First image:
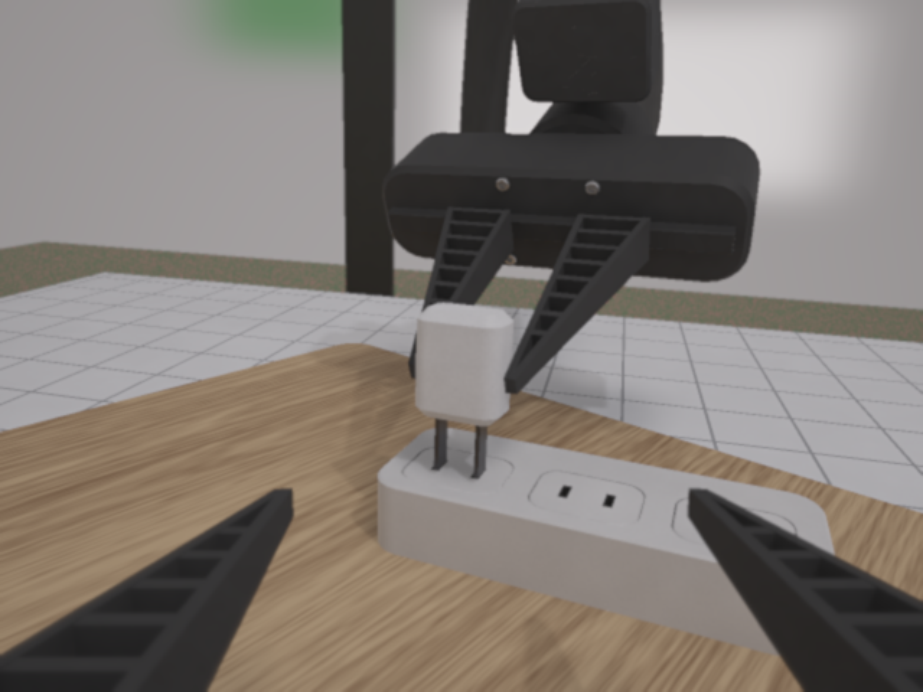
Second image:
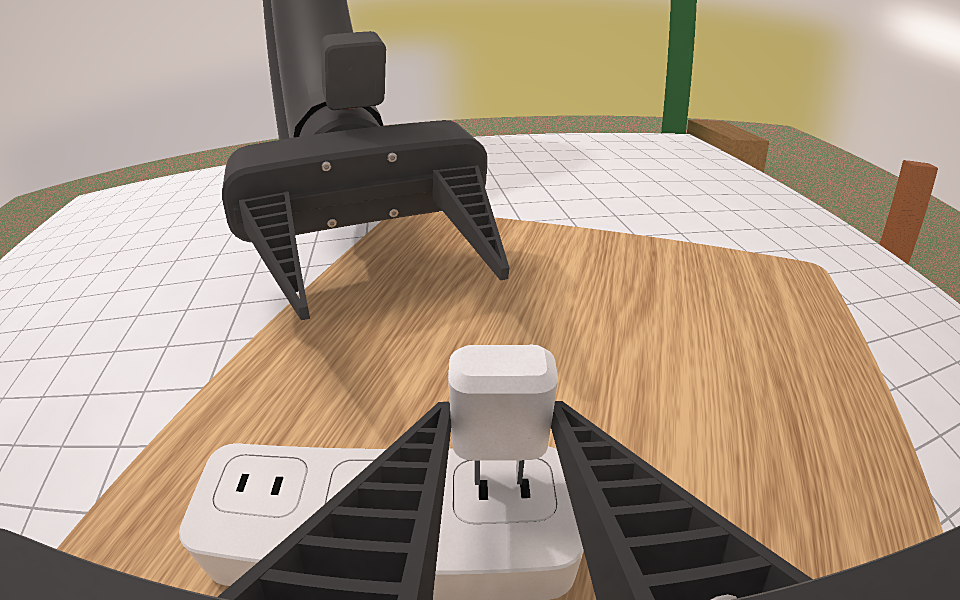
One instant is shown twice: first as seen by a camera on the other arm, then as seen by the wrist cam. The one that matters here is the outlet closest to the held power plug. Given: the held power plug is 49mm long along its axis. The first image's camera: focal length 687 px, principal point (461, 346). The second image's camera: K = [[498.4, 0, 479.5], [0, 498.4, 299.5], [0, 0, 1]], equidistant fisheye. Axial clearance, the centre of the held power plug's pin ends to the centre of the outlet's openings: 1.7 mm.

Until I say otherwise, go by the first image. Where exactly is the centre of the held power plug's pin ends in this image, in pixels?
(459, 470)
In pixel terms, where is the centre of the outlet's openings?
(458, 469)
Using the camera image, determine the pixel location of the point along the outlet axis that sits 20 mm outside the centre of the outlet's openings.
(460, 407)
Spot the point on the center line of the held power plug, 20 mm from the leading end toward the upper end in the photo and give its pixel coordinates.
(462, 406)
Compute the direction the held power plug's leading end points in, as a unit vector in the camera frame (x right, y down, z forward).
[-0.04, 0.97, 0.24]
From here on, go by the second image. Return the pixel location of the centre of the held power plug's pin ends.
(498, 476)
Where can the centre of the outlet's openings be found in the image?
(504, 489)
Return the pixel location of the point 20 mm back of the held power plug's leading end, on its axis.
(500, 436)
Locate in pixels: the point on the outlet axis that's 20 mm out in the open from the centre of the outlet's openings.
(505, 447)
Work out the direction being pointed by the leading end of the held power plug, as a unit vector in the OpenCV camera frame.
[0.00, 0.82, 0.58]
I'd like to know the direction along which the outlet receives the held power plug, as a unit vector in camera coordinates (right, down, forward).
[0.02, 0.84, 0.54]
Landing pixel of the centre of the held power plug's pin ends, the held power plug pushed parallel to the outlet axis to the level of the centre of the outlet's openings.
(498, 480)
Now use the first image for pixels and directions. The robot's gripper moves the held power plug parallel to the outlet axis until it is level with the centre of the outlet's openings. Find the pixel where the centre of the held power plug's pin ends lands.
(459, 475)
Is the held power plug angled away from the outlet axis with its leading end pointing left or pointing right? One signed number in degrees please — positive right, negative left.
0
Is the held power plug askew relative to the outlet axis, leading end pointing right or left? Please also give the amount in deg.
0°
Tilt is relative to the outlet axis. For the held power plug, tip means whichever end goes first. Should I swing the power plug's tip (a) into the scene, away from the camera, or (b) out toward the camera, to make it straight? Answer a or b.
a
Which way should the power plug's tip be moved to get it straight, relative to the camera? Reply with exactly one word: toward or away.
away
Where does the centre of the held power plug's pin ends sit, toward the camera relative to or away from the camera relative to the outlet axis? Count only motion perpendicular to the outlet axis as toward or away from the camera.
Toward
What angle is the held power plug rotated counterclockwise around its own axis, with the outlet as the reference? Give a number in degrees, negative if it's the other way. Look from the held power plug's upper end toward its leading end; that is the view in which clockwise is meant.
-1
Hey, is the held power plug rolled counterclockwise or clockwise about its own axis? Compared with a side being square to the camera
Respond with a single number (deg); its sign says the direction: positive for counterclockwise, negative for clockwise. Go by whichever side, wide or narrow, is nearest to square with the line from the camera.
-22
